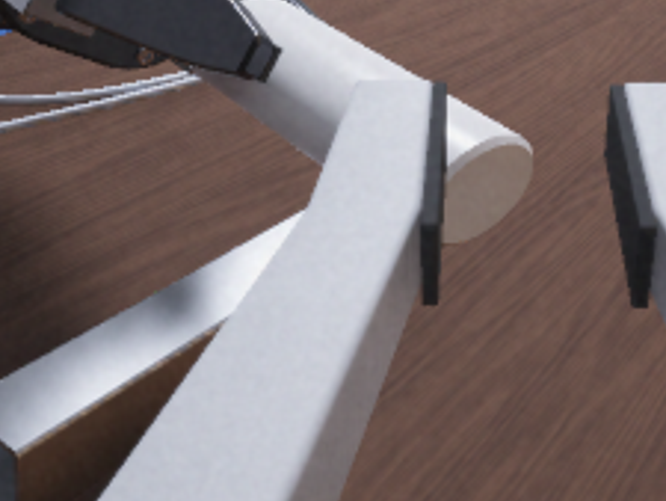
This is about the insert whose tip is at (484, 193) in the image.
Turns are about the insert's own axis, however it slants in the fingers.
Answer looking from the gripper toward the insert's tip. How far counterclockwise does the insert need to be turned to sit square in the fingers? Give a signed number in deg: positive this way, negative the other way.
+30

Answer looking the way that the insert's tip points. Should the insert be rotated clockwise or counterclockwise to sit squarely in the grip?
counterclockwise

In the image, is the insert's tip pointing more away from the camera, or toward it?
toward

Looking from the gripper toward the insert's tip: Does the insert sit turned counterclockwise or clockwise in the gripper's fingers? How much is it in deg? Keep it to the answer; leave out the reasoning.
30° clockwise
